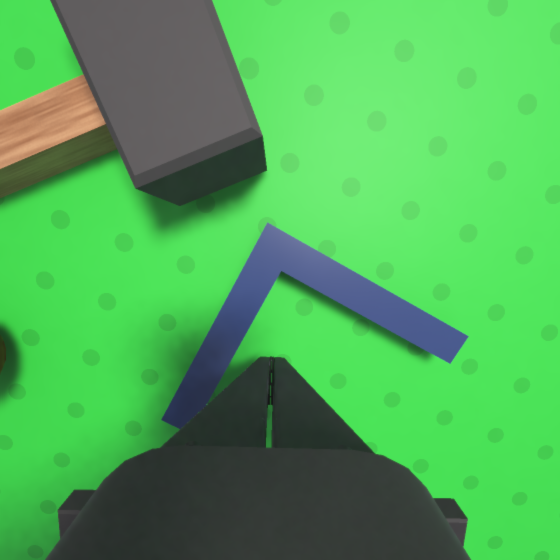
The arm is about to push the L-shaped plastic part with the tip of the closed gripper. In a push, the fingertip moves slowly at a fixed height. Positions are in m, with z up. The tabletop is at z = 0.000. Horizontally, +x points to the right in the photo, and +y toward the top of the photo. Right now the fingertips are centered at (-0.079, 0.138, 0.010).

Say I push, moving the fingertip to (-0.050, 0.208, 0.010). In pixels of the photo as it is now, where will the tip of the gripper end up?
(326, 238)

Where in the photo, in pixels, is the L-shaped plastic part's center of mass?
(294, 316)

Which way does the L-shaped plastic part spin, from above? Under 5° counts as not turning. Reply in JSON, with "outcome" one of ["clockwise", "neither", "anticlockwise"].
{"outcome": "neither"}

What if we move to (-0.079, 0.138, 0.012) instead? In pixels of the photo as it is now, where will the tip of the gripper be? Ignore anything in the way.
(271, 364)
